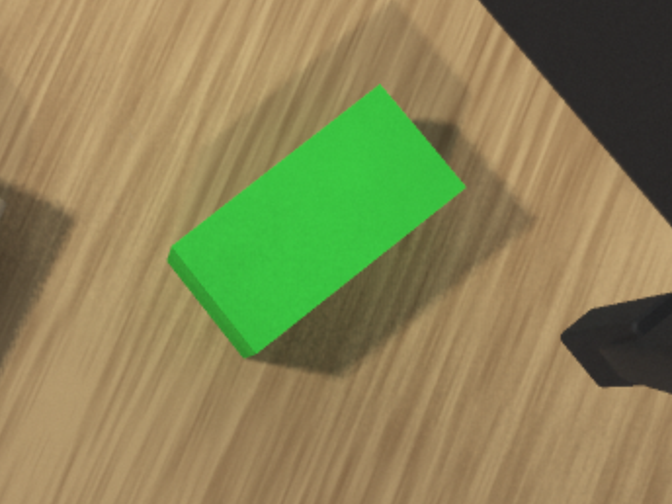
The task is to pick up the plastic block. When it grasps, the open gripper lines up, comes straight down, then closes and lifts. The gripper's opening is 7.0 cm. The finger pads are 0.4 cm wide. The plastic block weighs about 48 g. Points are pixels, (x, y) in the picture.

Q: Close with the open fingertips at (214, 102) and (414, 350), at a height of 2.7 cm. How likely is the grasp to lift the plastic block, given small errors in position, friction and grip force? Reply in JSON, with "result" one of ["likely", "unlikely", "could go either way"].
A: {"result": "likely"}
